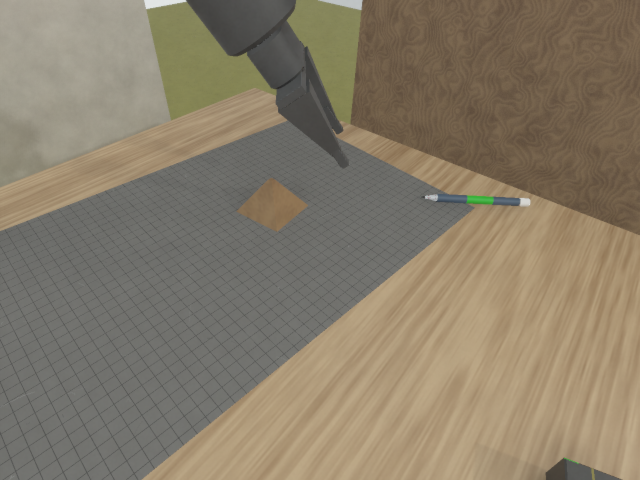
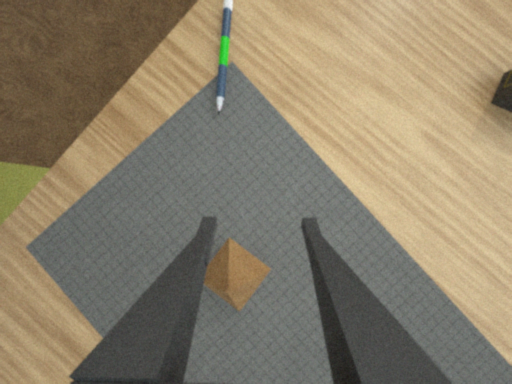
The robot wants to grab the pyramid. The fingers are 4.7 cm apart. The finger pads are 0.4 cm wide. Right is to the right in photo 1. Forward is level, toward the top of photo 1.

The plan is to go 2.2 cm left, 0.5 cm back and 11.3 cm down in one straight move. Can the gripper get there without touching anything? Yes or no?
No
